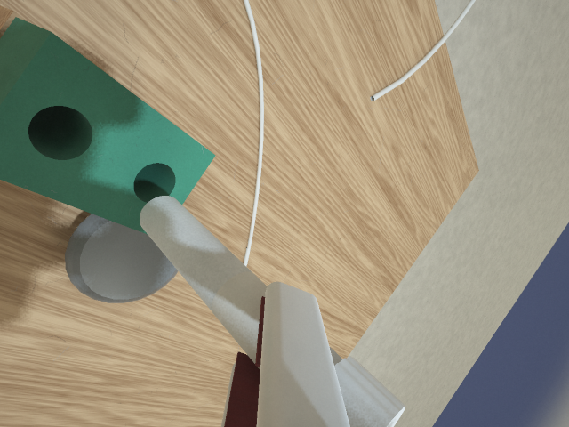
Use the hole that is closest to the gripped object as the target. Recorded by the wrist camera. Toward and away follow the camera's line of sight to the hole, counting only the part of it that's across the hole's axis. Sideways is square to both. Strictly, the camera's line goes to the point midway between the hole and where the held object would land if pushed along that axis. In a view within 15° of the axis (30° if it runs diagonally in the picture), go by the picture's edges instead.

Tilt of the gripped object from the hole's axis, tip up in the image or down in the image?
Up

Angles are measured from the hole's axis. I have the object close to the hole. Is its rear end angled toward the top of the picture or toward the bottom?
Bottom

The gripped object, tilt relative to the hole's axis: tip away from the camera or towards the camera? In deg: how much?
Towards, 2°

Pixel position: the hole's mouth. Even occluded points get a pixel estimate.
(155, 183)

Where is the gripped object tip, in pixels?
(159, 213)

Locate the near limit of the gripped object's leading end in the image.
(147, 203)

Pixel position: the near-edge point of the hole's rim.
(141, 169)

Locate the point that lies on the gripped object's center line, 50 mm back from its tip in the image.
(233, 292)

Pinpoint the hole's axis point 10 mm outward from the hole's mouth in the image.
(167, 193)

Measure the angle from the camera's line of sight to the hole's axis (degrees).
34°

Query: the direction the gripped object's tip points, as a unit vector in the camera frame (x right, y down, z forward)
[-0.66, -0.48, 0.58]

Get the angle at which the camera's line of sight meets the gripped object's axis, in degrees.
40°

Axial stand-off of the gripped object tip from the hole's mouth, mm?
11.3 mm

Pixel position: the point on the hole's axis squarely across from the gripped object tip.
(168, 194)

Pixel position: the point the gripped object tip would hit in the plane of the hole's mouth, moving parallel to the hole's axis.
(147, 201)

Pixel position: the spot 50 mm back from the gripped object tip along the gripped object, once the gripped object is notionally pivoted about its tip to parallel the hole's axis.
(235, 285)
